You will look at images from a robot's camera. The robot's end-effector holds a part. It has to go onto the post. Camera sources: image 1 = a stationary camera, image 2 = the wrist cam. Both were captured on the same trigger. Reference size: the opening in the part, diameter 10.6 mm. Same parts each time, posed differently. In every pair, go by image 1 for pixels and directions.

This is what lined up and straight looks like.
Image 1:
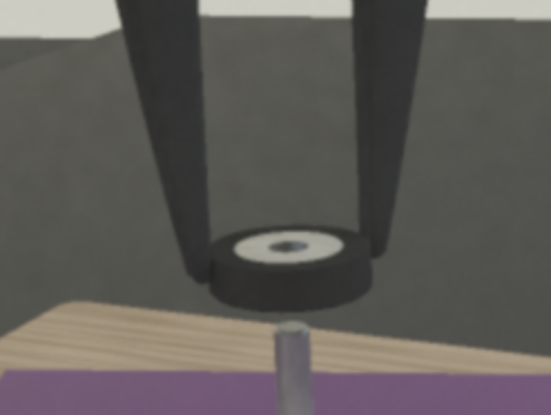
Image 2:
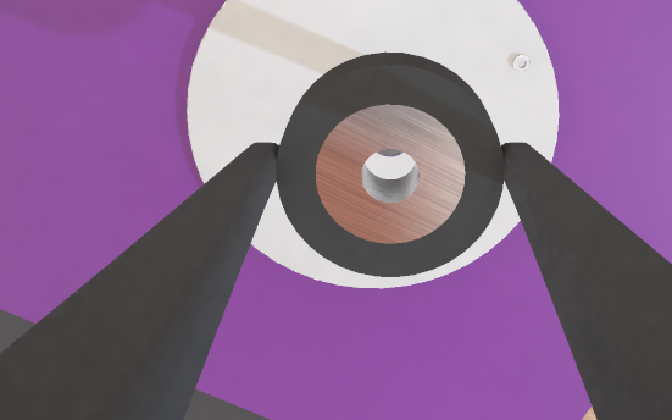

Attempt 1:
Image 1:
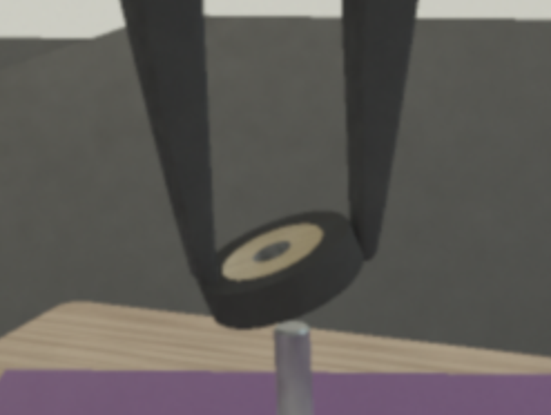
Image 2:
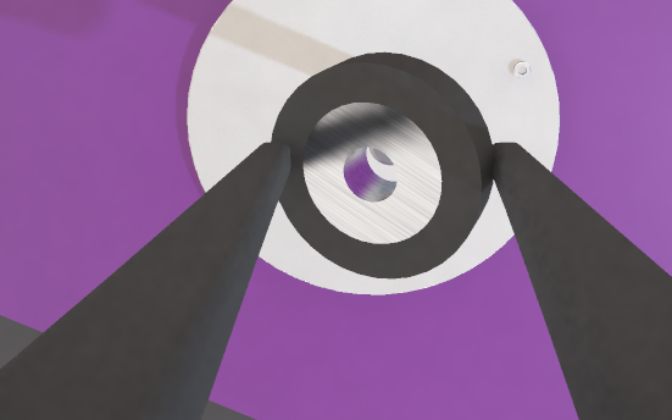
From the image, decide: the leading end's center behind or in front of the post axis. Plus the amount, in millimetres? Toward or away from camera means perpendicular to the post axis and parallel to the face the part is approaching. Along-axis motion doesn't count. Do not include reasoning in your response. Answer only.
1.4 mm behind
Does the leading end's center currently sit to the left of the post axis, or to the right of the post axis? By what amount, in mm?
0.5 mm left
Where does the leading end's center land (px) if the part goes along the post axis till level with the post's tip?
(289, 324)

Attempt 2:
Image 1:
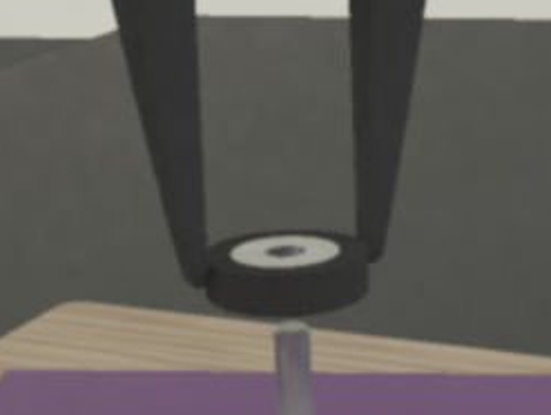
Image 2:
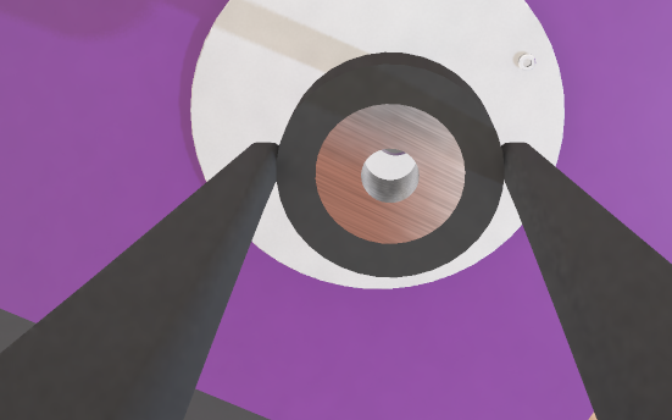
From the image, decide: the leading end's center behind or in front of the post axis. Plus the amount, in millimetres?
1.1 mm in front
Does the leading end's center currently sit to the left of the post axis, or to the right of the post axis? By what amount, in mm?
0.9 mm left
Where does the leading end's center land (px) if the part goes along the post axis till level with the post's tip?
(288, 327)

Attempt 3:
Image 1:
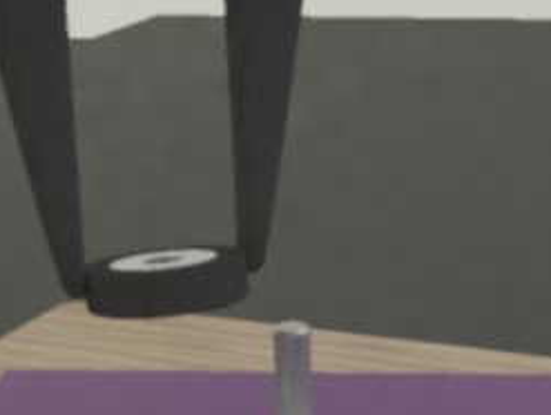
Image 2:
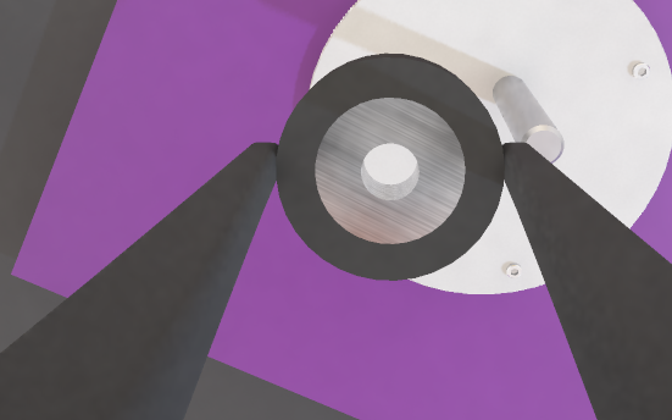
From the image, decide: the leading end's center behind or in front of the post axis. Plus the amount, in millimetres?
8.9 mm in front
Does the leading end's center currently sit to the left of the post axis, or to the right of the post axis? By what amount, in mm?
31.3 mm left
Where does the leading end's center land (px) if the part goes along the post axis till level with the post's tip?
(170, 342)
